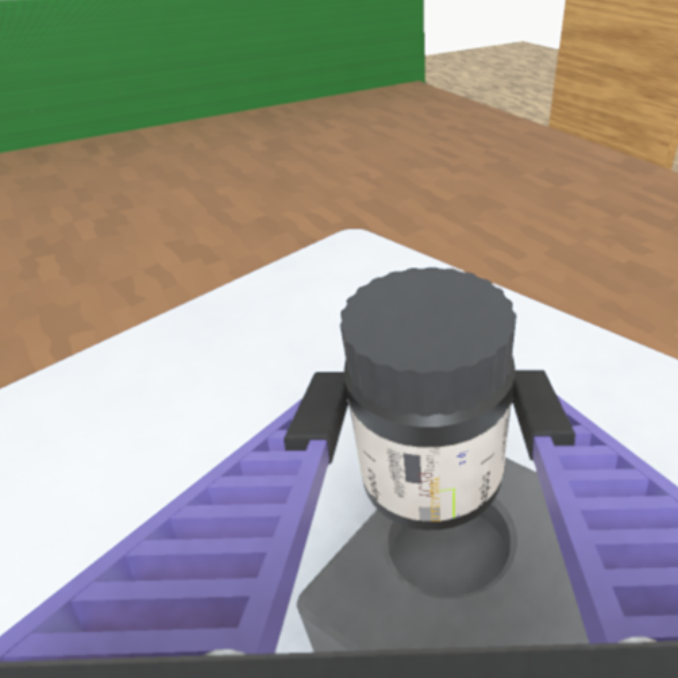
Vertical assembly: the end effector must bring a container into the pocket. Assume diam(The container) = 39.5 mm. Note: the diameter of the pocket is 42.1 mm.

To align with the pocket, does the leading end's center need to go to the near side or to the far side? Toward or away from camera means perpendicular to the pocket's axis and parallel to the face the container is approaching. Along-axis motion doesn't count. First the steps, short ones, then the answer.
Leading end at (432, 473), pocket at (449, 534)
Gap along the axis ≈ 38.8 mm
Pushed straight in, it lands at (433, 547)
Its miss has a component of 12.8 px to the near side
Scale that way ≈ 2.59 px/mm
Offset = 12.8 / 2.59 = 4.9 mm
Answer: far side
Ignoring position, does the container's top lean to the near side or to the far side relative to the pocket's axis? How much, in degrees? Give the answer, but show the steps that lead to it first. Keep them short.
If it were straight, the container would be seen about 39° from end-on
It's seen about 37° from end-on
Its top leans 39 - 37 = 2° to the near side, so its leading end points to the far side
Answer: 2° to the near side
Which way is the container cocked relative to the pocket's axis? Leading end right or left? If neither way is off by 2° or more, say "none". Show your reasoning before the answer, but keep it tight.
Leading end at (432, 473)
50 mm back along its center line: (429, 334)
If it were straight, that would be at (431, 329)
The difference has a component of 2.2 px left
At about 4.53 px/mm, that's 2.2 / 4.53 = 0.5 mm
Its top leans asin(0.5 / 50) = 1° that way, so its leading end points right
Answer: none
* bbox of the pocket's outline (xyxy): [387, 485, 511, 592]
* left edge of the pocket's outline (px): (387, 534)
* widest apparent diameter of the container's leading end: 124 px
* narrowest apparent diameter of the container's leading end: 100 px
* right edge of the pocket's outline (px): (511, 535)
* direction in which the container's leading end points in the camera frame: [-0.01, 0.71, 0.71]
